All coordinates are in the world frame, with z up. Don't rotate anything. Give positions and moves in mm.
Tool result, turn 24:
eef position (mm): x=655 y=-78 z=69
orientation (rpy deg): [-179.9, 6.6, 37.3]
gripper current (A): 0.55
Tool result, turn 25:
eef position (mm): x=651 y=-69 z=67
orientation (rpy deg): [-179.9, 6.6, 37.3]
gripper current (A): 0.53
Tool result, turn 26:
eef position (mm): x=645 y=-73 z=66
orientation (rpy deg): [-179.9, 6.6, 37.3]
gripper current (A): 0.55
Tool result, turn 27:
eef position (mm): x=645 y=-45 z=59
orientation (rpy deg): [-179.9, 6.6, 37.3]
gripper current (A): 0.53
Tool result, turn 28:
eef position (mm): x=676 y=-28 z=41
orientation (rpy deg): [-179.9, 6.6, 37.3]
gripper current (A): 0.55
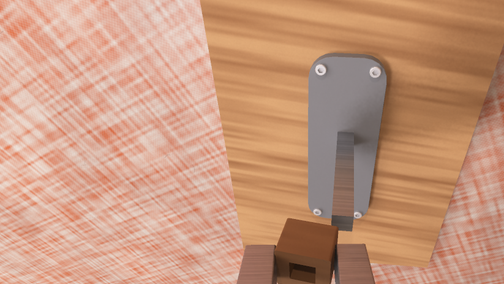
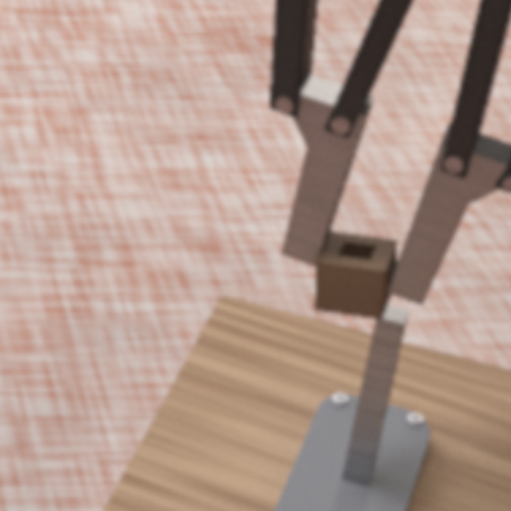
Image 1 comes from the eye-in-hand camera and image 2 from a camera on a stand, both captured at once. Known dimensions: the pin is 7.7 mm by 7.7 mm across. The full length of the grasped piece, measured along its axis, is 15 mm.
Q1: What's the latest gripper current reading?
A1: 0.55 A
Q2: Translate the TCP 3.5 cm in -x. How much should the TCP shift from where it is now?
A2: x=-35 y=0 z=0
